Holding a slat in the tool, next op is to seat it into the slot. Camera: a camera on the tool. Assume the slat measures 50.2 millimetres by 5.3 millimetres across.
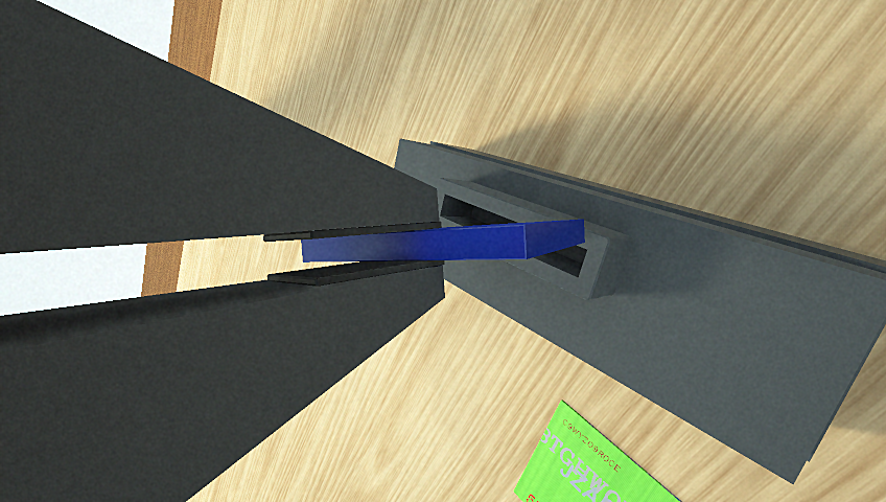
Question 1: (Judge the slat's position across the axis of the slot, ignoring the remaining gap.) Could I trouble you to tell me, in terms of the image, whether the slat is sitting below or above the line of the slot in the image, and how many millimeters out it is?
Below, 1.3 mm
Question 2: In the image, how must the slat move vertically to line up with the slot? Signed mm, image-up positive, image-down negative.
+1.3 mm
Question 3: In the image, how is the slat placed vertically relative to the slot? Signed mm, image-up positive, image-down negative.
-1.3 mm
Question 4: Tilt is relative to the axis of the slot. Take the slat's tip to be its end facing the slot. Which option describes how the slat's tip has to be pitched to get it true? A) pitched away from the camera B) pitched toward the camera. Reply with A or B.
B
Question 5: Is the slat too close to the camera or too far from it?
Too close
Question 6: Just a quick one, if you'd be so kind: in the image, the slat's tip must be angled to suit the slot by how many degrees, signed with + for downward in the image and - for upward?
+2.8°
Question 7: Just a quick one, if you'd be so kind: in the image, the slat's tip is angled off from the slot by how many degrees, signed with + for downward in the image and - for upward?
-2.8°
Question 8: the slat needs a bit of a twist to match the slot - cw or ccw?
cw
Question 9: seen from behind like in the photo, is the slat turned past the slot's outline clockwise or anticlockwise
anticlockwise
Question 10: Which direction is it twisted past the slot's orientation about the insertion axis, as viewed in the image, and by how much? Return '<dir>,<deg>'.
counterclockwise,20.7
